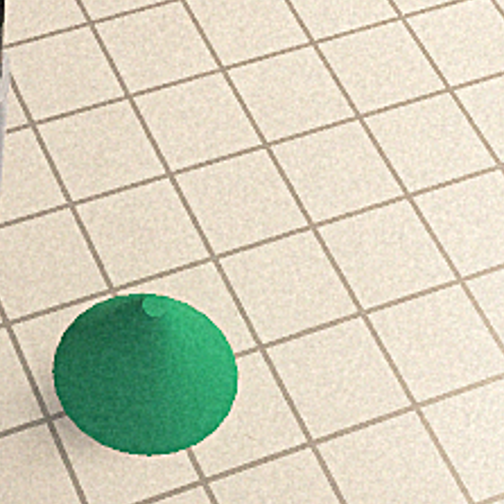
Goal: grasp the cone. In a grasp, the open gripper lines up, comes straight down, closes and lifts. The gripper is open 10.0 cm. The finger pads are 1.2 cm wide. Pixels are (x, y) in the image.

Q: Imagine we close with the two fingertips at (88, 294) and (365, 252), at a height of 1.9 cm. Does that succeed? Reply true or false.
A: false
